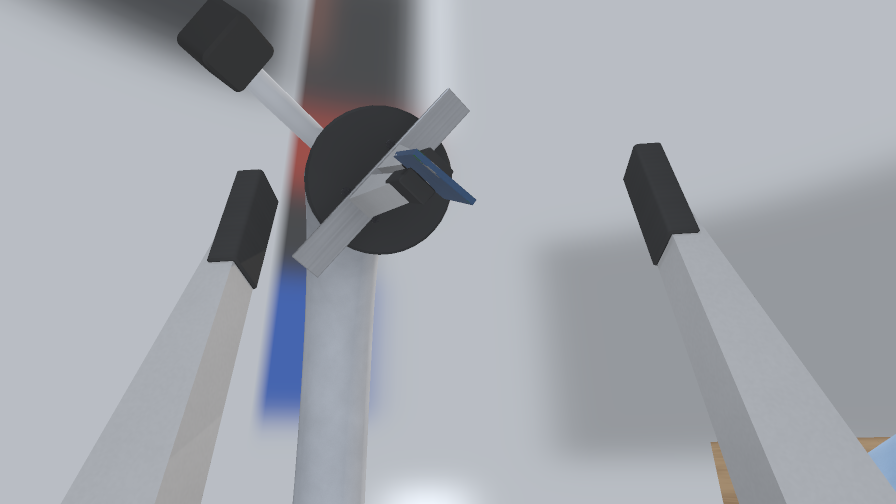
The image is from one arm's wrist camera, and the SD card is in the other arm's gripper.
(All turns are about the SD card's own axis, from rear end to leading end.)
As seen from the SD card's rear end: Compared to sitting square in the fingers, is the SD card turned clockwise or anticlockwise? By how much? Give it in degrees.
Clockwise, 5 degrees
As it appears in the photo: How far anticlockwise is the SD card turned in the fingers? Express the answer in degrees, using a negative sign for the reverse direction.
5
